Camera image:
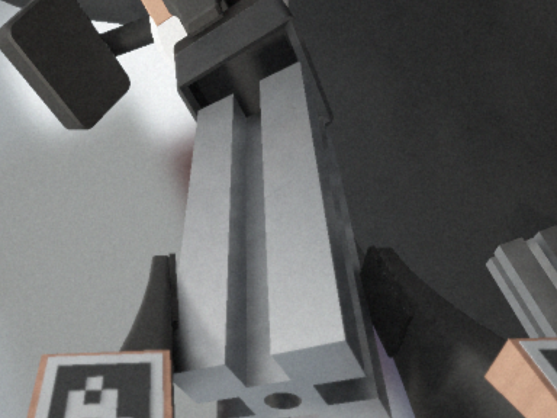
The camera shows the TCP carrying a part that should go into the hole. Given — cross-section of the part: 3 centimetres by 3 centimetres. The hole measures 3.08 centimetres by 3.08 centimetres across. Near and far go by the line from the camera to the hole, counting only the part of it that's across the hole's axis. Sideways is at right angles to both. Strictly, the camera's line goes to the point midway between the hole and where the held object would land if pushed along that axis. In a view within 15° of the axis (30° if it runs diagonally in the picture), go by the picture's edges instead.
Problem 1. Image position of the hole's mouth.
[257, 104]

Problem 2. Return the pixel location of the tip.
[267, 130]

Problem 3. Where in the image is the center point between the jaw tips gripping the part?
[268, 271]

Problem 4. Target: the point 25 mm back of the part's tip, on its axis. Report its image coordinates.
[270, 184]

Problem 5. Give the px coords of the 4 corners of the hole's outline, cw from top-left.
[188, 88], [286, 29], [322, 118], [233, 164]

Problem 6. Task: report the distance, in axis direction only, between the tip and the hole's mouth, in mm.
10.5

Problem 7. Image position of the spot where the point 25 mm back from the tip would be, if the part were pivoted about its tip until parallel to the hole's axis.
[284, 178]

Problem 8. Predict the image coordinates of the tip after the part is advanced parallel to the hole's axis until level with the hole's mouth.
[261, 113]

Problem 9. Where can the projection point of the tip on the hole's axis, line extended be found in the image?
[262, 120]

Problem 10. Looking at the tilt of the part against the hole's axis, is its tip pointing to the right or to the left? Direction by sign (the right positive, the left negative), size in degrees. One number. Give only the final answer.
8

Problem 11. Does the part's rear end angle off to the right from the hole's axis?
No

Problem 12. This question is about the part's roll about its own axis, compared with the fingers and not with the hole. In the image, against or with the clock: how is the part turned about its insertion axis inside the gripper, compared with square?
against the clock

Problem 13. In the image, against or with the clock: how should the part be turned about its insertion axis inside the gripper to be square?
with the clock

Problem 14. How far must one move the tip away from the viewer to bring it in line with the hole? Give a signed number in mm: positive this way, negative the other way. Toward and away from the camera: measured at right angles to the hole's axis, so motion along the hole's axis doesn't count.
-3.4

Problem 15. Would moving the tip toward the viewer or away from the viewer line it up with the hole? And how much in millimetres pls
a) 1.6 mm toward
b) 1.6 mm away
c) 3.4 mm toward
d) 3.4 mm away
c

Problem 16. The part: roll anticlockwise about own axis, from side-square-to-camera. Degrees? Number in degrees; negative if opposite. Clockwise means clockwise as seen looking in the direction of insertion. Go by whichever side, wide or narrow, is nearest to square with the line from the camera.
20
